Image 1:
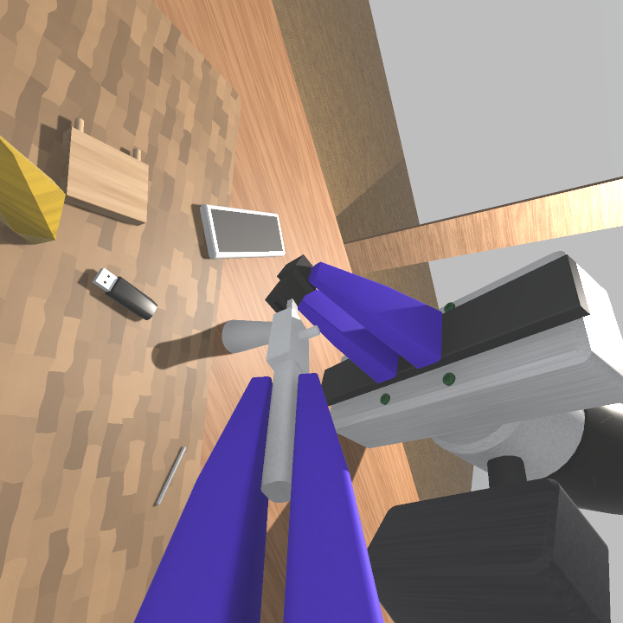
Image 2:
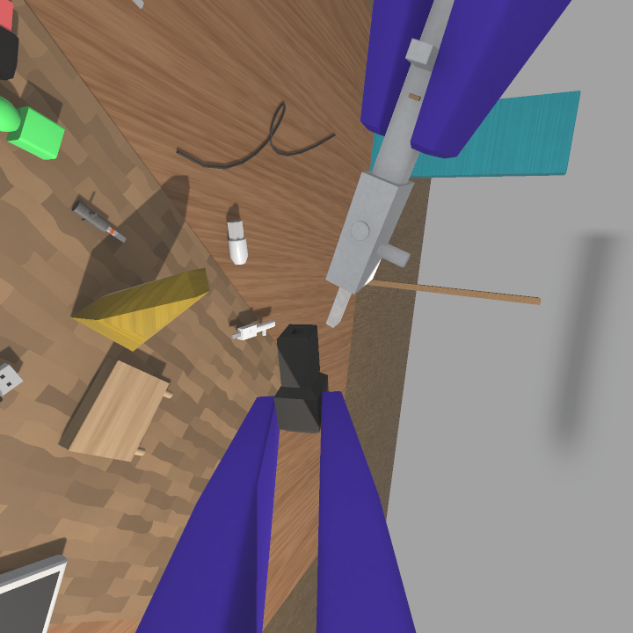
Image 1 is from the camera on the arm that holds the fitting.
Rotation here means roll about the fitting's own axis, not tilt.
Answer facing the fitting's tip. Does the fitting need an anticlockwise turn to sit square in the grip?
yes

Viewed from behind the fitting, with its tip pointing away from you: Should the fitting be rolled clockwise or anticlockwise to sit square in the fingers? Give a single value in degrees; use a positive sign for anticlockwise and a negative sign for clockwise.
-21

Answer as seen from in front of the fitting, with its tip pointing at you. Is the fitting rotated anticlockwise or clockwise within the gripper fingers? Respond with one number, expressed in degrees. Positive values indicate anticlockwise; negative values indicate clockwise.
-21

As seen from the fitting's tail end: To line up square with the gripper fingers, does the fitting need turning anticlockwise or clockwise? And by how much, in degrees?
21 deg clockwise
